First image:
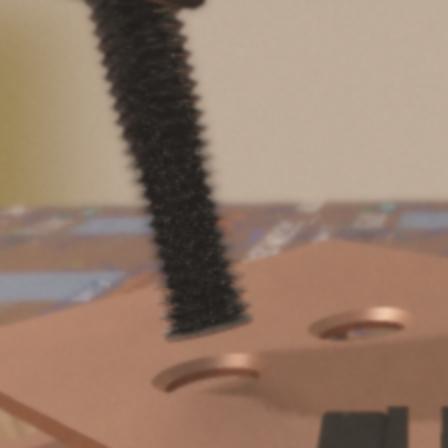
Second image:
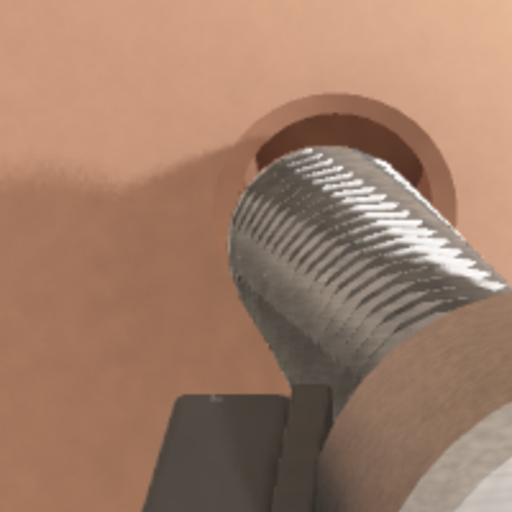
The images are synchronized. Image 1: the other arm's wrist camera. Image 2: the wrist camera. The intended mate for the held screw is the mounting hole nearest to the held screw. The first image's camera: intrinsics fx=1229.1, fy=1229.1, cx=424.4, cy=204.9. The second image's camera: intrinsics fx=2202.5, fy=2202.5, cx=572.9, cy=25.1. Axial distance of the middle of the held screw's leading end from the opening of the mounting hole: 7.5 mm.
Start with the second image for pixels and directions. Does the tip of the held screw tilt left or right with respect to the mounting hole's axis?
Left
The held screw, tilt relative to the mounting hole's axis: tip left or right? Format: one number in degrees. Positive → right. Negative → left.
-12
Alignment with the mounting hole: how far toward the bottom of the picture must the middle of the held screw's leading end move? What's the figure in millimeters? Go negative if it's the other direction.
-0.4
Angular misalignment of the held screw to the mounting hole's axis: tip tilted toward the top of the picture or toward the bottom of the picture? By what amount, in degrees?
1° up
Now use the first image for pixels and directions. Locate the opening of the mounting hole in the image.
(211, 373)
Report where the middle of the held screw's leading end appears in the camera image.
(210, 331)
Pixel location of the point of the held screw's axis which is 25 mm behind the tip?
(176, 187)
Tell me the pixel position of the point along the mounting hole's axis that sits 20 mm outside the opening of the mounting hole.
(195, 259)
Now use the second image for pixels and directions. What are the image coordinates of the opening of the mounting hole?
(335, 213)
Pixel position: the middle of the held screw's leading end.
(322, 238)
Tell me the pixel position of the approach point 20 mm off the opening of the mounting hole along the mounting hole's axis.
(330, 272)
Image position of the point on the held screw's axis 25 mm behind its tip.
(387, 322)
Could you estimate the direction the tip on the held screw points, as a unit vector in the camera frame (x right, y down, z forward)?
[-0.29, -0.14, 0.95]
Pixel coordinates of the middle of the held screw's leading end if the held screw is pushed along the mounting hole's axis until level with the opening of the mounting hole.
(324, 217)
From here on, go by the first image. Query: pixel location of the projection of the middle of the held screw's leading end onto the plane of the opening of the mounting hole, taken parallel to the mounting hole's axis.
(216, 373)
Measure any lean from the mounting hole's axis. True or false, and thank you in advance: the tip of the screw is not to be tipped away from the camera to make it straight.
False
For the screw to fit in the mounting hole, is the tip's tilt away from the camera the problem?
No
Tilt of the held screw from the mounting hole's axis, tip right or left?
Right
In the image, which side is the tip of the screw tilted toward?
Right
